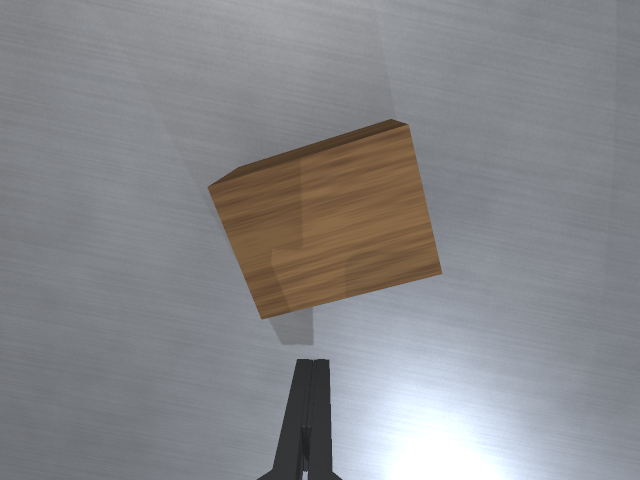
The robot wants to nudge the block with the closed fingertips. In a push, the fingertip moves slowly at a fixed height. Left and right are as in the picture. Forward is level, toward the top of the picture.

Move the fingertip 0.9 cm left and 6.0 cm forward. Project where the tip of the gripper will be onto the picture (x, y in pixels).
[288, 242]

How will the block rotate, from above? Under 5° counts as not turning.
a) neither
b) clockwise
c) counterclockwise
b

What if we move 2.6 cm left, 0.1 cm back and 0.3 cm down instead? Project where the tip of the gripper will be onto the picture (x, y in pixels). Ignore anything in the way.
[252, 374]

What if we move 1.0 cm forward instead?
[313, 358]

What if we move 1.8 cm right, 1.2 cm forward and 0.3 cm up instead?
[357, 359]

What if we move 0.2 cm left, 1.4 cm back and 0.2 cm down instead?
[309, 403]

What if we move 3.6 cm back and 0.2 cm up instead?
[313, 450]
